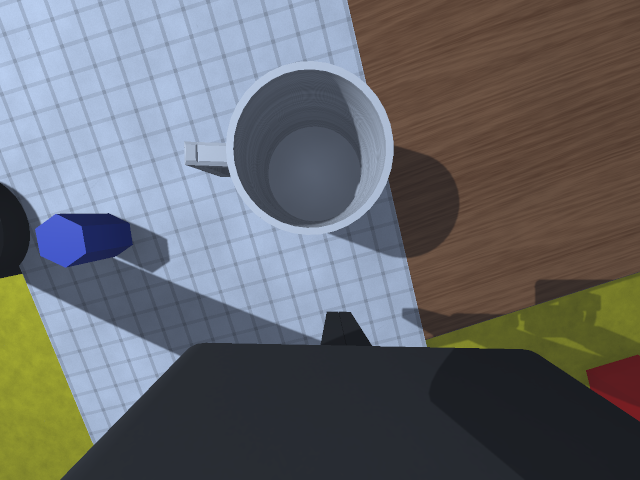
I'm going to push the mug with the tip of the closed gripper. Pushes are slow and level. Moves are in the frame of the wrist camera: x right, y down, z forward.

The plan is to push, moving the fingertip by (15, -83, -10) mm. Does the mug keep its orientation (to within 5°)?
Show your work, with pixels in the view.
The push goes from (338, 317) to (369, 162).
In the view, it goes mostly up.
The center of mass is at (304, 168). Projected to the push's height, it's at (298, 155).
The push's line passes right of the center of mass.
Pushing up, right of the center of mass, turns it counterclockwise.
Answer: No.
